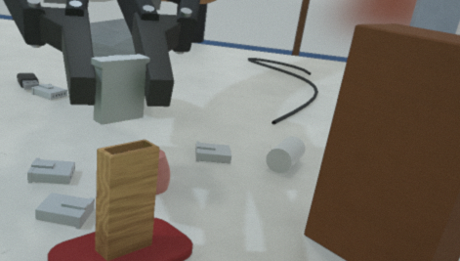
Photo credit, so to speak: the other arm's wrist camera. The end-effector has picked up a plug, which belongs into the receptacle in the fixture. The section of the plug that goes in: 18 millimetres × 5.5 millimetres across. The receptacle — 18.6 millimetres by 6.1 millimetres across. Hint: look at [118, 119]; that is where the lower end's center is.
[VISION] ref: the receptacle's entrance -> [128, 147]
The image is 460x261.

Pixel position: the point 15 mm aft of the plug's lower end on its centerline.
[120, 77]
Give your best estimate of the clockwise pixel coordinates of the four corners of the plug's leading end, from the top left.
[92, 120], [135, 113], [143, 118], [101, 125]
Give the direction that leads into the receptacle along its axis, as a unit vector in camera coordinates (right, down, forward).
[-0.08, 0.89, 0.45]
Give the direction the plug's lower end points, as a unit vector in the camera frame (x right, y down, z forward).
[-0.08, 0.89, 0.45]
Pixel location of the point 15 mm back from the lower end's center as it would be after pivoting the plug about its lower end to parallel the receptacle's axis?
[120, 77]
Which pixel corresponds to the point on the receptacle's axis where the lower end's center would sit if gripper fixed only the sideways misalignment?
[130, 119]
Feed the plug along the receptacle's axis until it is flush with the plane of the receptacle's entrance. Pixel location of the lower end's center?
[117, 147]
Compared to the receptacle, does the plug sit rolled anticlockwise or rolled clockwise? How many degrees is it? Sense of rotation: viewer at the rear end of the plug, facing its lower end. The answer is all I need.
0°
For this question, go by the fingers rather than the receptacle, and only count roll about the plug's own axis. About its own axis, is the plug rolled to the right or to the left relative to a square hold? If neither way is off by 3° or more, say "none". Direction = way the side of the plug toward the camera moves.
right
